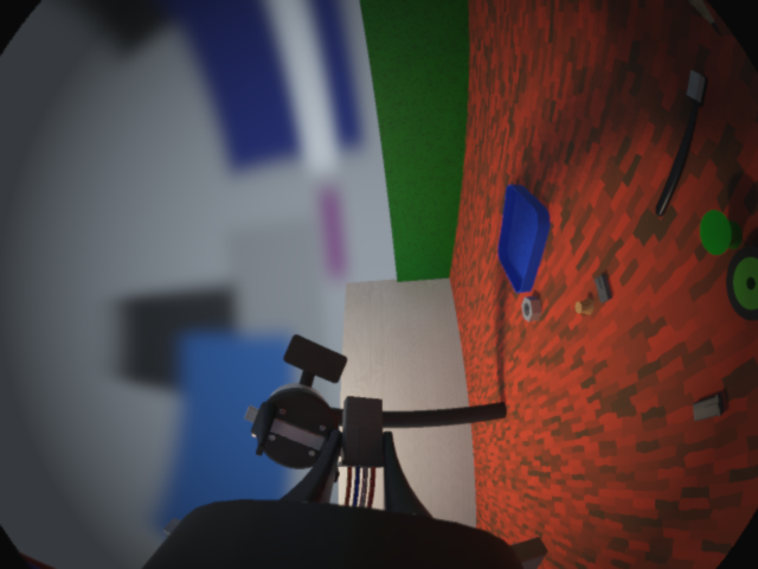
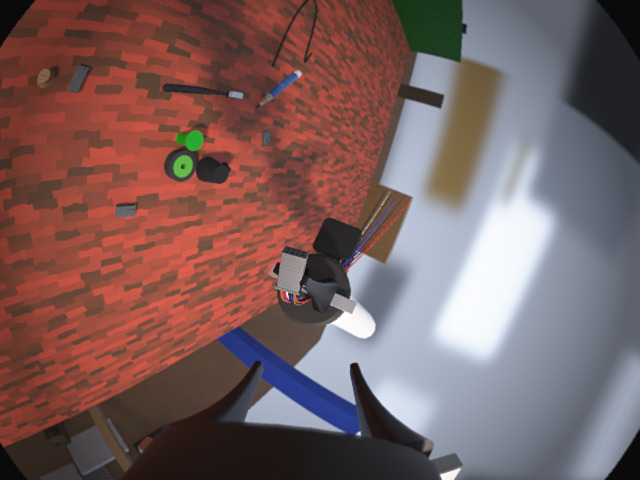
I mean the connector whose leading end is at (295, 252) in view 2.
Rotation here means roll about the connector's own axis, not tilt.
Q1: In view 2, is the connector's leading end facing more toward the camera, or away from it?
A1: Toward
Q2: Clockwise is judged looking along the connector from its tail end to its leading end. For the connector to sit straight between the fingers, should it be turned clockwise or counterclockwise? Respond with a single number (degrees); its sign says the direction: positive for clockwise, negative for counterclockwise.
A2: -16
